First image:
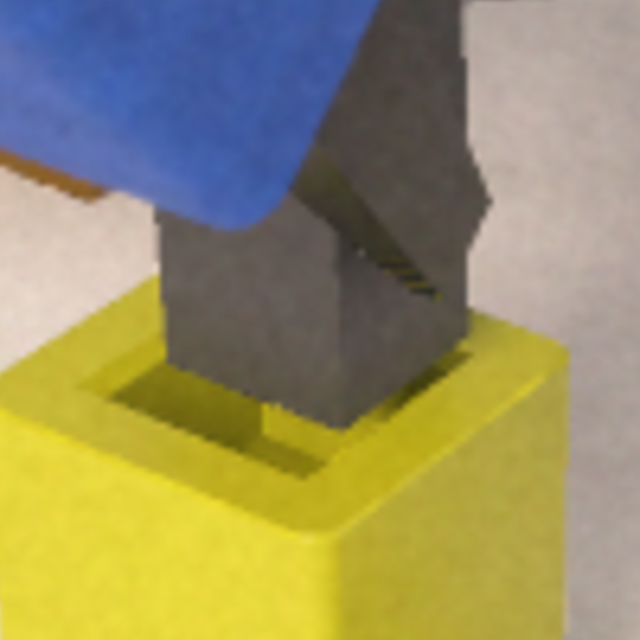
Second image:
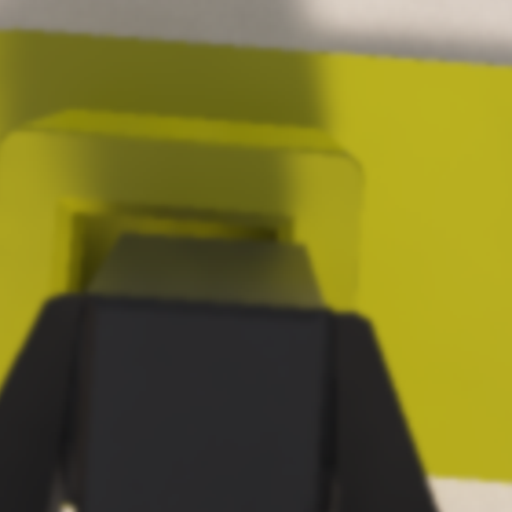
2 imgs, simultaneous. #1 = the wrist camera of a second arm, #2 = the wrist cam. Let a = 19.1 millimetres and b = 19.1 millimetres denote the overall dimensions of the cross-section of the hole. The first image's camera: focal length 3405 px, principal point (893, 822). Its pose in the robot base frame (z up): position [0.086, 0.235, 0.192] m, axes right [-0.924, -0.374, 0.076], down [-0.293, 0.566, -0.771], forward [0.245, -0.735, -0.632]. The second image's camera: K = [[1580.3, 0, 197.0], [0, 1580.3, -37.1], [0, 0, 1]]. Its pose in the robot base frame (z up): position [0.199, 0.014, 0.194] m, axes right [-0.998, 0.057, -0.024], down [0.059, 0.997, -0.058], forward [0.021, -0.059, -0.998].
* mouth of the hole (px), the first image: (277, 370)
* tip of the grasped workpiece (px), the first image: (319, 358)
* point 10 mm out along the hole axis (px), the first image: (272, 258)
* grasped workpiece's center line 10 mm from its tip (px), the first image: (314, 246)
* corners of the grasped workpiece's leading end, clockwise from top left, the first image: (183, 371), (299, 288), (453, 346), (341, 433)
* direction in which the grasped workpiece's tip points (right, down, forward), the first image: [-0.07, 0.76, 0.64]
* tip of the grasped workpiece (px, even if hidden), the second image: (208, 329)
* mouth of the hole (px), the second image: (166, 327)
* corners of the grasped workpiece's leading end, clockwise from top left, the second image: (131, 241), (295, 251), (285, 417), (121, 406)
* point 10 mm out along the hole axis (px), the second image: (161, 347)
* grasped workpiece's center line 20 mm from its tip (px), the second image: (203, 377)
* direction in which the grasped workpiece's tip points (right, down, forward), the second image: [0.03, 0.04, 1.00]
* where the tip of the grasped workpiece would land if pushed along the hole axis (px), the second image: (208, 324)
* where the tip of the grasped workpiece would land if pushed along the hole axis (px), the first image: (320, 383)
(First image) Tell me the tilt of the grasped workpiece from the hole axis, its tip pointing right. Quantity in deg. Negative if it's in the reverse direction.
1
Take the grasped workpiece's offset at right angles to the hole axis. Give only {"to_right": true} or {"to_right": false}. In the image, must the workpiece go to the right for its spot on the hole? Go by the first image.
{"to_right": false}
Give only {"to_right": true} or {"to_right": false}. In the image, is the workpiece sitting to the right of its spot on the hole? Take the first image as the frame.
{"to_right": true}
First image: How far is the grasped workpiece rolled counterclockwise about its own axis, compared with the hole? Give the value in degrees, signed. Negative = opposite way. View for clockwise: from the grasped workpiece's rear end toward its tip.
1
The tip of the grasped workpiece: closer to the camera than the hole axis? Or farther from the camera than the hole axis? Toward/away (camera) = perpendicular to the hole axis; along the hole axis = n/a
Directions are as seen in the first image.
closer
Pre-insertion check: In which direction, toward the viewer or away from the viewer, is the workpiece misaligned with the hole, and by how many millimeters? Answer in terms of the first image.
Toward the viewer, 2 mm
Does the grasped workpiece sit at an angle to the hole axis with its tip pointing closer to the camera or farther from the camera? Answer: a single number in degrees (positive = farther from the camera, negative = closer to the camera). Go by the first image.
1
